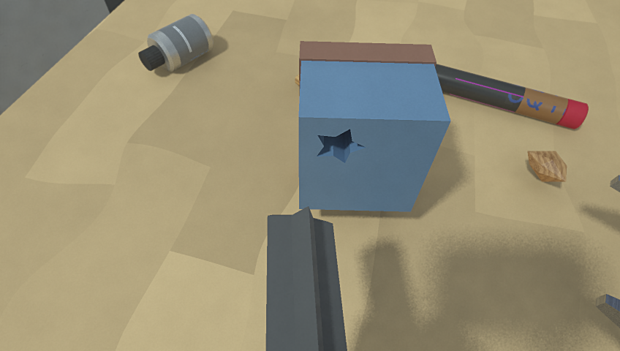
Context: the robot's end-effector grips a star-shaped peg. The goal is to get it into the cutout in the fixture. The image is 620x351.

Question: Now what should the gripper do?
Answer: Swing the star-shaped peg's back end 4° left, pivoting on its tip. Move the star-shaped peg 14.7 mm right and 15.4 mm farther from the camera. Then guide it straight in.
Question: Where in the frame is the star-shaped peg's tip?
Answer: [297, 222]
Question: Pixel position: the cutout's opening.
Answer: [339, 146]
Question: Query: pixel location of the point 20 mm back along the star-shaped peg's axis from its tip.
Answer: [300, 285]
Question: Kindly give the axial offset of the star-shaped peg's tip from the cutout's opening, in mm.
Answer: 44.5
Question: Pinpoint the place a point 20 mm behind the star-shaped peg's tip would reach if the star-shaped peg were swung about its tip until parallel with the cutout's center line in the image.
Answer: [295, 286]
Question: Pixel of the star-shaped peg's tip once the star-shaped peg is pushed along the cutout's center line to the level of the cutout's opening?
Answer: [301, 120]
